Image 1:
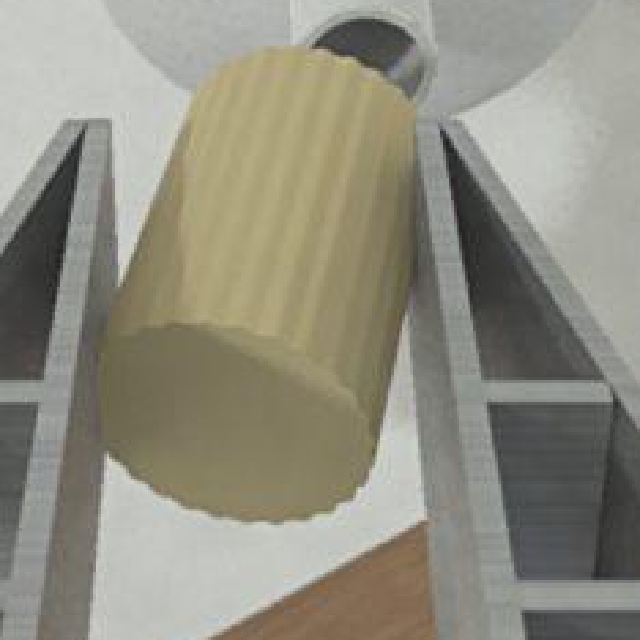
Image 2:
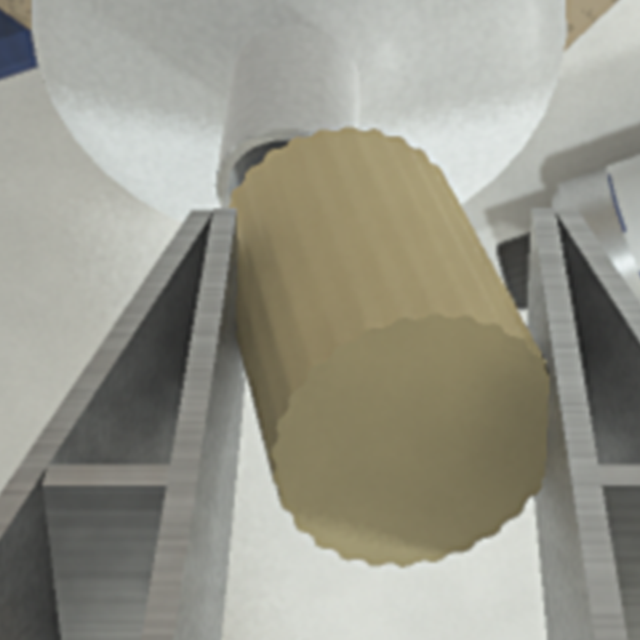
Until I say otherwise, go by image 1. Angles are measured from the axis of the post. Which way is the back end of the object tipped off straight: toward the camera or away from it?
The back end is tipped away from the camera.
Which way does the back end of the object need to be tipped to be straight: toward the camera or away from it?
The back end needs to be tipped toward the camera.
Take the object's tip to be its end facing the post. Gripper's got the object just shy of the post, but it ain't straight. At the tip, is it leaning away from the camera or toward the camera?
Toward
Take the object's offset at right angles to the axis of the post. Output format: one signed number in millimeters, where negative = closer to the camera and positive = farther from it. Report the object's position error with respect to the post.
0.9
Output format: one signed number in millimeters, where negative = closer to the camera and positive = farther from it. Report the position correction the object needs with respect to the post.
-0.9
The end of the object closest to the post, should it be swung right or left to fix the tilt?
It should be swung left.
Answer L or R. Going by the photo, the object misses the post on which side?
L
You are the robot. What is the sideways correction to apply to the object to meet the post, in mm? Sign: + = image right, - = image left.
+4.4 mm
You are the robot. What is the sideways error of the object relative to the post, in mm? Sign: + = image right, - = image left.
-4.4 mm
